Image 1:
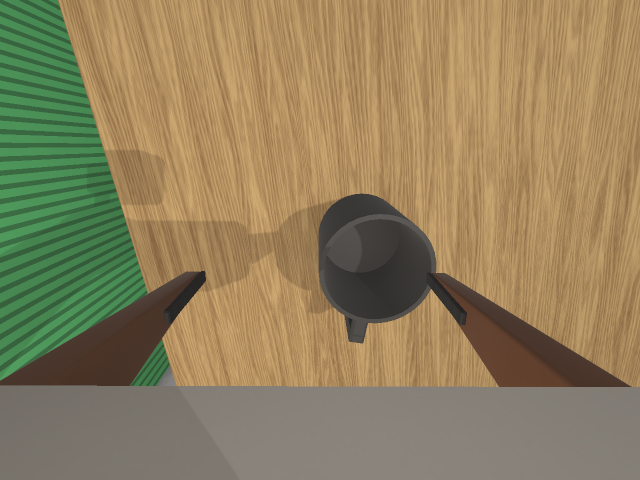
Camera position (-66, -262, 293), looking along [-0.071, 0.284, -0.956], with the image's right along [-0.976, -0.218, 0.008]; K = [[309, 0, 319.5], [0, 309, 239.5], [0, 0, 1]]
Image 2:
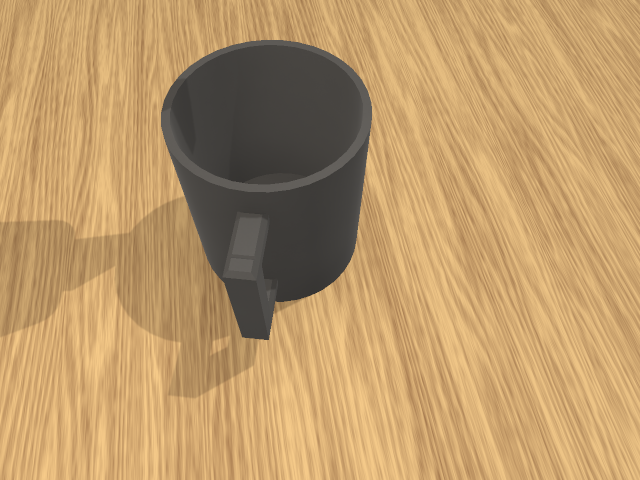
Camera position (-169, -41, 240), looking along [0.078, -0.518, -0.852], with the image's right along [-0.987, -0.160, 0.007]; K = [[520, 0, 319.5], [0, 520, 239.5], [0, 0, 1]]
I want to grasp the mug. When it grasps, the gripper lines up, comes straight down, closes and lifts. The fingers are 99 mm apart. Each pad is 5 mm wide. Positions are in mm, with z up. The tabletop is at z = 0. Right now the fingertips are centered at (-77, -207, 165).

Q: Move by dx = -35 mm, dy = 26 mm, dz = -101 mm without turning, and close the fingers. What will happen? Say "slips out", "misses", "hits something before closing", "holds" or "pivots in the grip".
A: hits something before closing

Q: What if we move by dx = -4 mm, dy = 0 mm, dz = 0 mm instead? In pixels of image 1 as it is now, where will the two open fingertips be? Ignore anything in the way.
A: (215, 277) and (434, 278)

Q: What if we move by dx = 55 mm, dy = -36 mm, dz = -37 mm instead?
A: (132, 162) and (324, 164)

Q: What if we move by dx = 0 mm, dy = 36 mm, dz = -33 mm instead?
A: (218, 308) and (387, 309)

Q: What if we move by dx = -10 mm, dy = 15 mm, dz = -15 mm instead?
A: (231, 293) and (425, 295)

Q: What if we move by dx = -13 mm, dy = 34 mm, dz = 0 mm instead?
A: (224, 344) and (429, 345)

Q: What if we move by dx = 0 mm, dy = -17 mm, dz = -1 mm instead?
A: (211, 240) and (437, 242)

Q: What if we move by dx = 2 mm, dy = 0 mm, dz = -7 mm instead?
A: (206, 268) and (417, 270)

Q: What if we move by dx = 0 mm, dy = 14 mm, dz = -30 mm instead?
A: (221, 276) and (400, 277)
